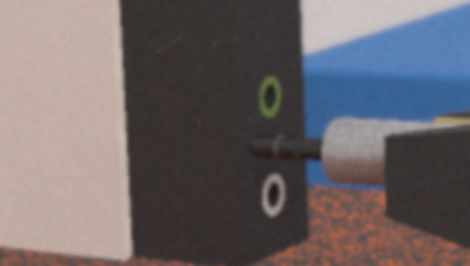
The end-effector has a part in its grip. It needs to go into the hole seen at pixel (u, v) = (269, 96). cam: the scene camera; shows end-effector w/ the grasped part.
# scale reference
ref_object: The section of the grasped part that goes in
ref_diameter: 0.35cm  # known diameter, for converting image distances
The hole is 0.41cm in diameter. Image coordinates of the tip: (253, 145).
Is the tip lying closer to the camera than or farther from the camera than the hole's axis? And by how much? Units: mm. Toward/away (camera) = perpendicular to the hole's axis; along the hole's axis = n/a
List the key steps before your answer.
Tip at (253, 145), hole at (269, 96)
Gap along the axis ≈ 3.7 mm
Pushed straight in, it lands at (232, 144)
Its miss has a component of 34.3 px closer to the camera
Scale that way ≈ 3.29 px/mm
Offset = 34.3 / 3.29 = 10.4 mm
Answer: Closer, 10.4 mm
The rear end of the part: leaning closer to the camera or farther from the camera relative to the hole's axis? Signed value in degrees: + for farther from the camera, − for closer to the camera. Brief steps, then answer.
Tip at (253, 145)
20 mm back along its center line: (373, 152)
If it were straight, that would be at (369, 154)
The difference has a component of 3.3 px farther from the camera
At about 3.17 px/mm, that's 3.3 / 3.17 = 1.0 mm
Its rear end leans asin(1.0 / 20) = 3° that way, so its tip points closer to the camera
Answer: 3
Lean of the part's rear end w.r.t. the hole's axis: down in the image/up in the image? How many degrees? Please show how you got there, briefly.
Tip at (253, 145)
20 mm back along its center line: (373, 152)
If it were straight, that would be at (369, 154)
The difference has a component of 1.5 px up in the image
At about 6.78 px/mm, that's 1.5 / 6.78 = 0.2 mm
Its rear end leans asin(0.2 / 20) = 1° that way, so its tip points down in the image
Answer: Up, 1°
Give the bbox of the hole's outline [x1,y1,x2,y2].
[263, 83, 276, 109]
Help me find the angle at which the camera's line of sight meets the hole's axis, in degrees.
60°
